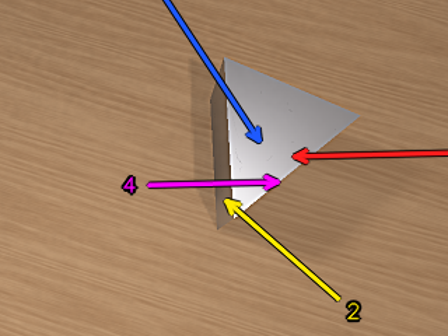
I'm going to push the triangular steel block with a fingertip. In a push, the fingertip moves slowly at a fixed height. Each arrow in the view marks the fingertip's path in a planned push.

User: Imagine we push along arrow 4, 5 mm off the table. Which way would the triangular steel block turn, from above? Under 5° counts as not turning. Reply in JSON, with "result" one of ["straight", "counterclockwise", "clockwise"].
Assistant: {"result": "counterclockwise"}
